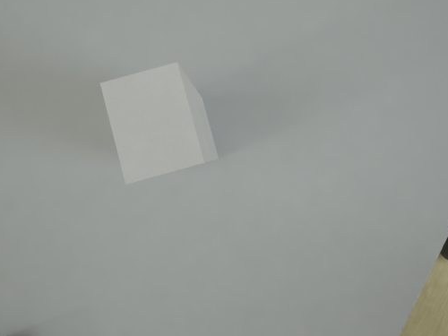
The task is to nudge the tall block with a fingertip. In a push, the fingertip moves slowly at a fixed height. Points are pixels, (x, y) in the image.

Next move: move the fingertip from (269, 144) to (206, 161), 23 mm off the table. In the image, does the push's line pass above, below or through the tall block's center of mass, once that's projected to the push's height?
Below it

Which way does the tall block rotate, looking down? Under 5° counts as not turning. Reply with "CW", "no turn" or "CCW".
CW
